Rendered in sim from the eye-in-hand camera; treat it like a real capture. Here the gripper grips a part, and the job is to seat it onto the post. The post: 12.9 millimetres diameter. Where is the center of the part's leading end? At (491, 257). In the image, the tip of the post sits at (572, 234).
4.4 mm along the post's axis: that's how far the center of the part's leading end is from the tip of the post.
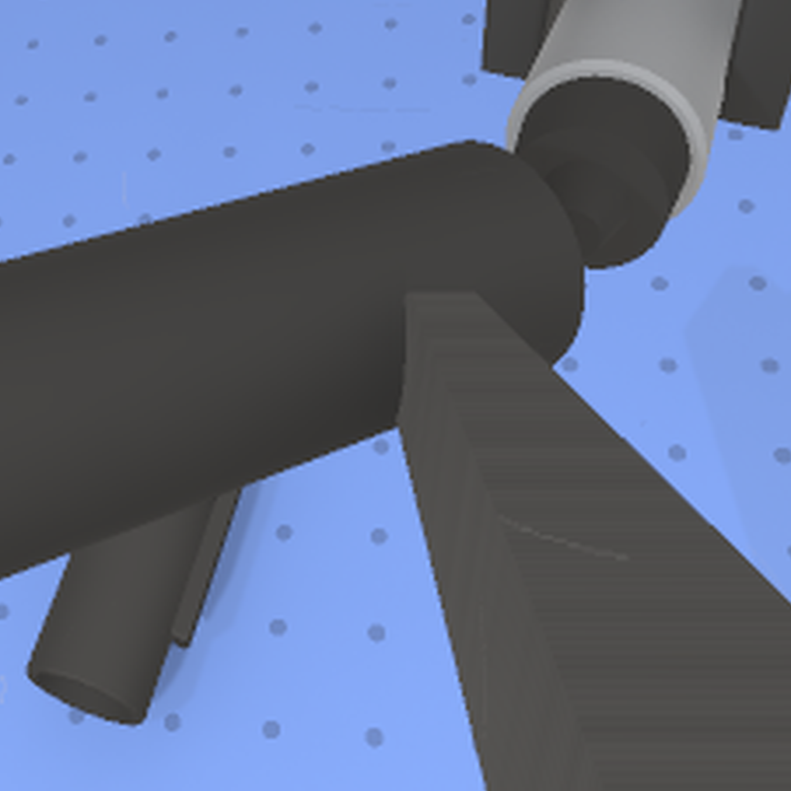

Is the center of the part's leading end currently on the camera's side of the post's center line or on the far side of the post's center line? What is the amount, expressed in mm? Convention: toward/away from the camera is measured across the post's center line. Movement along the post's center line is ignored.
far side, 1.6 mm

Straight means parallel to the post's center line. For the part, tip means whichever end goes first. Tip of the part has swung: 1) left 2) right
2

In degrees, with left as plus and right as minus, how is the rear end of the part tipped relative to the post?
+32°

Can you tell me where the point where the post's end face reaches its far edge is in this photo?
(563, 256)

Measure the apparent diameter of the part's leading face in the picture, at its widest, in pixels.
245 px

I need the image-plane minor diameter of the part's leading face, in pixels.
168 px

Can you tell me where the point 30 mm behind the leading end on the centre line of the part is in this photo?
(138, 370)

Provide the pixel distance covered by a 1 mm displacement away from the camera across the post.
12.3

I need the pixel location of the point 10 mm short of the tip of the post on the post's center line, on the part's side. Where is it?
(546, 306)

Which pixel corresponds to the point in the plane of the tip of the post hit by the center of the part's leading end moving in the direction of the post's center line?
(504, 228)

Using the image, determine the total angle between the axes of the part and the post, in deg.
32°
